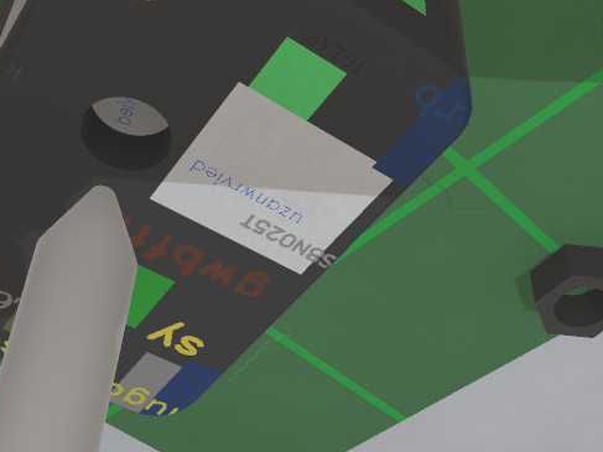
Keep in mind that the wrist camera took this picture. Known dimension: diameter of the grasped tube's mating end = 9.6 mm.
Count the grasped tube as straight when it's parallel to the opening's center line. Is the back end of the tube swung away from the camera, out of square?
Yes
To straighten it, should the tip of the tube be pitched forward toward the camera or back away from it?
The tip should be pitched back away from the camera.
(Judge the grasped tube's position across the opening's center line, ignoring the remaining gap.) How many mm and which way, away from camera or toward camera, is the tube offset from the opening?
4.3 mm toward the camera.
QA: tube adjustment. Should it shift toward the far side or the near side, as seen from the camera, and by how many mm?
Far side, 4.3 mm
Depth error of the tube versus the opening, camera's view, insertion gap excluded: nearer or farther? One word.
nearer
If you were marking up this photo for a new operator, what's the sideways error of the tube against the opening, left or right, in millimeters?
Left, 1.0 mm
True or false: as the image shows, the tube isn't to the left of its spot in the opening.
False
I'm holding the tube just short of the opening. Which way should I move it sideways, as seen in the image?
Right.
